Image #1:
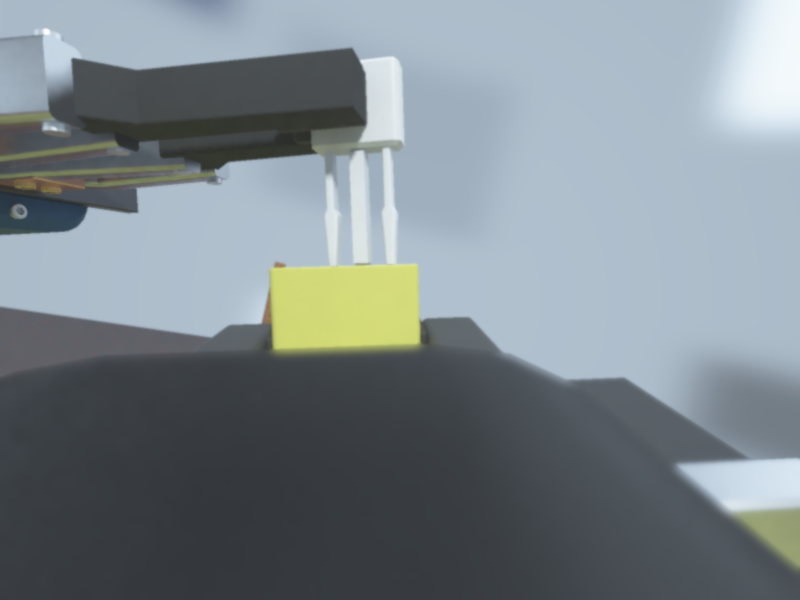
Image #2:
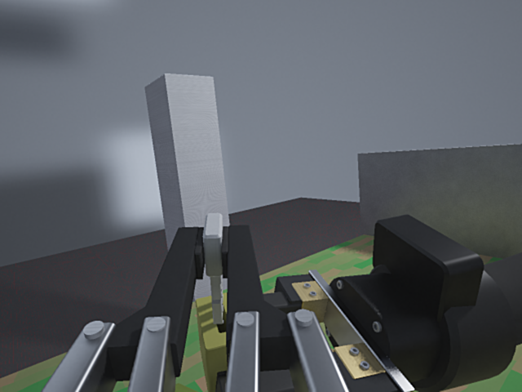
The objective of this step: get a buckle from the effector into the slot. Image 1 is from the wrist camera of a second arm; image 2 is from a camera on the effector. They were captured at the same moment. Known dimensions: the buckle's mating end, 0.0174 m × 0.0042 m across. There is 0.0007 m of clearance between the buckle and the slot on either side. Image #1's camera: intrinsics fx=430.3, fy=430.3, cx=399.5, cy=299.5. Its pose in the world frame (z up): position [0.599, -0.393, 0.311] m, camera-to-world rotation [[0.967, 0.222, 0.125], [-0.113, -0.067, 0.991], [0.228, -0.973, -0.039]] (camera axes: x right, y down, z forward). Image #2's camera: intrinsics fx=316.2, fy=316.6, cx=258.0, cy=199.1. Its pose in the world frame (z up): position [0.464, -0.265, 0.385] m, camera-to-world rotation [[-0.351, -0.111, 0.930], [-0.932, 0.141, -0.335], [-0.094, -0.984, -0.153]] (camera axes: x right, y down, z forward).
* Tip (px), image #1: [363, 265]
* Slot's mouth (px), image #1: [347, 266]
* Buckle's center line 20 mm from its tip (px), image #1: [359, 180]
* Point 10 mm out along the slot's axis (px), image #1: [345, 224]
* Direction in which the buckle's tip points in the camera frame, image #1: [0.03, 1.00, 0.07]
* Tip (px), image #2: [218, 311]
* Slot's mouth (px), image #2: [220, 317]
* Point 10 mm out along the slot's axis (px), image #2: [219, 299]
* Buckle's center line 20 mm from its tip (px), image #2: [216, 275]
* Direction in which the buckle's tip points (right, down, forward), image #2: [0.00, 0.92, 0.39]
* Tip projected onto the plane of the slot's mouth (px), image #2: [218, 311]
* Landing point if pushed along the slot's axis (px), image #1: [363, 266]

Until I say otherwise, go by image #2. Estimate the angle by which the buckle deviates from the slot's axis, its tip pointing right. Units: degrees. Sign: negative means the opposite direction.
0

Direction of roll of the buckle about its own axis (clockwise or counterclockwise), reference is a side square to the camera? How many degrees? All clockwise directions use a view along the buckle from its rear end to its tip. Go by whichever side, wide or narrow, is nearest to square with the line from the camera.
4 degrees clockwise

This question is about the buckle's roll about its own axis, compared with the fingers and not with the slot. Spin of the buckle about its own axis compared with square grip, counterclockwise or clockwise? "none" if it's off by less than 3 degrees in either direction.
none

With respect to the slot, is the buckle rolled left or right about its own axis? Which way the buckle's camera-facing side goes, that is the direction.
Left

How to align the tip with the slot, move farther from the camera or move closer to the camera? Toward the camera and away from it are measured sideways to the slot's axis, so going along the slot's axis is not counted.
Closer

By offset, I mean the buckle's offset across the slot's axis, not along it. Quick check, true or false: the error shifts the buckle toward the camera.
False
